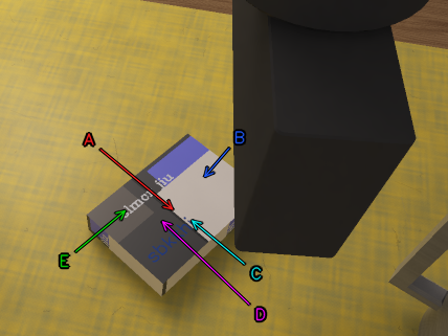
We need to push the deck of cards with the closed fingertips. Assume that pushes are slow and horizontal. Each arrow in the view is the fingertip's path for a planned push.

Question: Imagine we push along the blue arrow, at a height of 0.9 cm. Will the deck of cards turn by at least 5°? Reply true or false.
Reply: false
